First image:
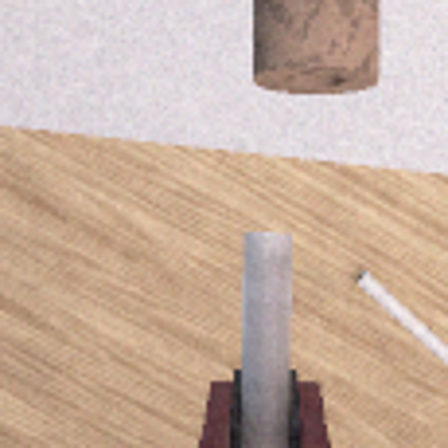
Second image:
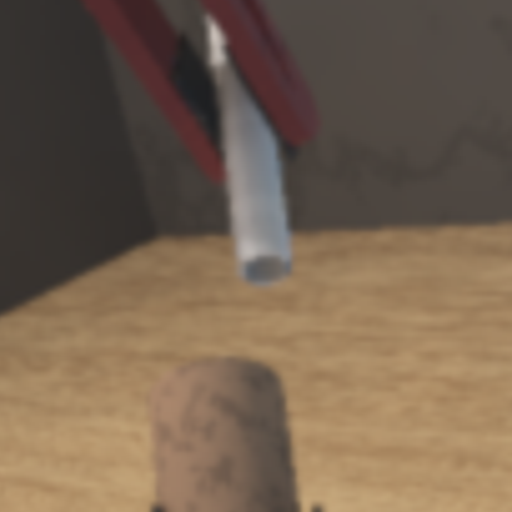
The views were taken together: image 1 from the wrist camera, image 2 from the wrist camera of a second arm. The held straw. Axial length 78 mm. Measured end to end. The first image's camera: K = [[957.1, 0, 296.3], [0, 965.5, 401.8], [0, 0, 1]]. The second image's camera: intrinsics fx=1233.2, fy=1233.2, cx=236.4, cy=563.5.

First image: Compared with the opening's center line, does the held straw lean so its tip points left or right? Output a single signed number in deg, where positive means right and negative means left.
+1

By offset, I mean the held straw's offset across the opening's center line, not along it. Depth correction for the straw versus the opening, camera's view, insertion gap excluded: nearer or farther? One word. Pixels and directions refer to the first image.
nearer

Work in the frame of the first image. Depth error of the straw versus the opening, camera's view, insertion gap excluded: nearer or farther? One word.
farther
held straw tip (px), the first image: (267, 234)
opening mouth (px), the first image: (315, 81)
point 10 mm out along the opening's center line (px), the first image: (315, 156)
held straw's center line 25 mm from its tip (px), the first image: (265, 406)
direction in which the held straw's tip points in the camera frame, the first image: [0.02, -0.99, -0.10]
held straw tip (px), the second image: (265, 269)
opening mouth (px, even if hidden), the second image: (216, 395)
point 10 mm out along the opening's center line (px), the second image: (208, 329)
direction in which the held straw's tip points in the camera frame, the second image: [0.10, 0.91, -0.40]
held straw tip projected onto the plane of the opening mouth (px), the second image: (283, 397)
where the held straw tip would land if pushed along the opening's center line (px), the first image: (268, 90)

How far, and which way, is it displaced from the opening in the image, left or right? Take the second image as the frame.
8.5 mm right
